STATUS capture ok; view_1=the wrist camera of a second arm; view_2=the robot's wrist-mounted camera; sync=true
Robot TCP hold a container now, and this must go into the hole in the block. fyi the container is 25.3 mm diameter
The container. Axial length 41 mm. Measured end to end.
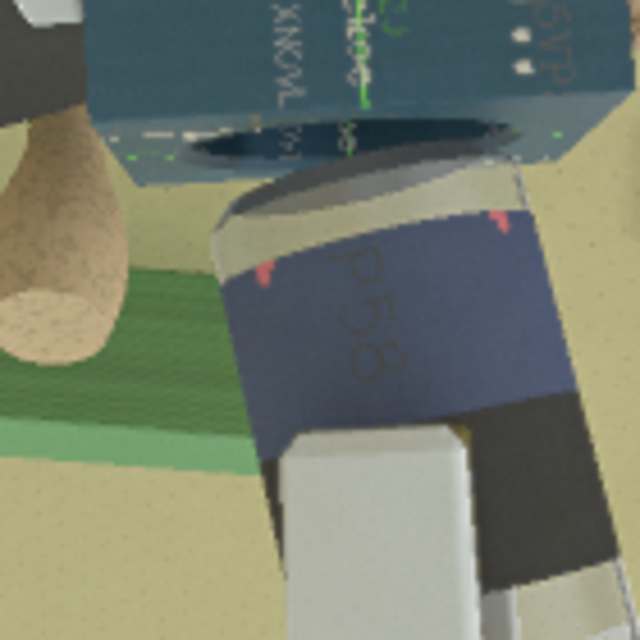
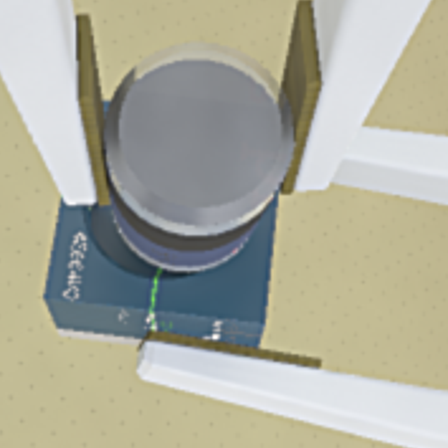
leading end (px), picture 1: [358, 179]
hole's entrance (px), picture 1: [348, 147]
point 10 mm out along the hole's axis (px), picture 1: [355, 268]
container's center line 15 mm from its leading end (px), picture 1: [402, 363]
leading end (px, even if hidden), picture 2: [185, 200]
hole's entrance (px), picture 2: [163, 203]
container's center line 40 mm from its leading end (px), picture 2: [199, 130]
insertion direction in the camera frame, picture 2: [0.06, 0.31, 0.95]
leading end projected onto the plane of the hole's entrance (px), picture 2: [185, 208]
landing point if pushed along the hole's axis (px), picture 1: [355, 139]
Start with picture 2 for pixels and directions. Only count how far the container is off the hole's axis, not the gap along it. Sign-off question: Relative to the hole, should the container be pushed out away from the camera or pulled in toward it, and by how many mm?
Out away from the camera, 1.0 mm
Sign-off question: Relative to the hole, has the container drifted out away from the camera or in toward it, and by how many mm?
In toward the camera, 1.0 mm
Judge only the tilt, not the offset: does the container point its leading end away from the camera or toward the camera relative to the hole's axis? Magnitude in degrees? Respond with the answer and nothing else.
away, 10 deg
